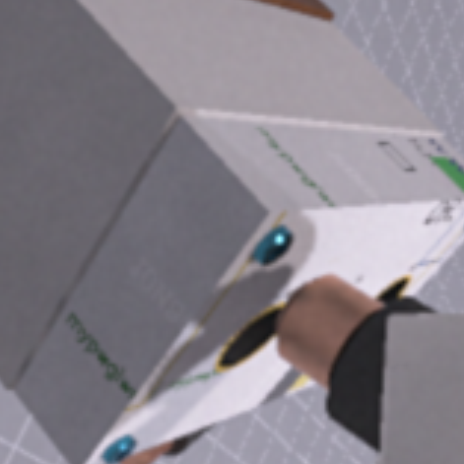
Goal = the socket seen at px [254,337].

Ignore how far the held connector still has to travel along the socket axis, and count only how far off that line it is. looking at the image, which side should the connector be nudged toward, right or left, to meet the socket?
left
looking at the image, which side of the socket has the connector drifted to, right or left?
right
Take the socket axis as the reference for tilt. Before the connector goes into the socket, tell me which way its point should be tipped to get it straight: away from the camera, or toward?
Toward
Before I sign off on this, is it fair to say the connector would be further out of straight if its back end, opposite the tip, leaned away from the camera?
No
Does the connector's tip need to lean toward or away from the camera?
It needs to lean toward the camera.
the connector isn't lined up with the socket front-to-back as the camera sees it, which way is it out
forward, toward the camera
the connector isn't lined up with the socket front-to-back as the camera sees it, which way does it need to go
back, away from the camera
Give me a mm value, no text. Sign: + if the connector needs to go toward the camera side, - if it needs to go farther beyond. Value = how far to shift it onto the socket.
-15.0
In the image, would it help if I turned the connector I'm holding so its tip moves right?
Yes
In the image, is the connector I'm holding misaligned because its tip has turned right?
No
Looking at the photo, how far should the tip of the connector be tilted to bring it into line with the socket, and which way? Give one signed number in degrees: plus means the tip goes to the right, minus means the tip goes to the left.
13°
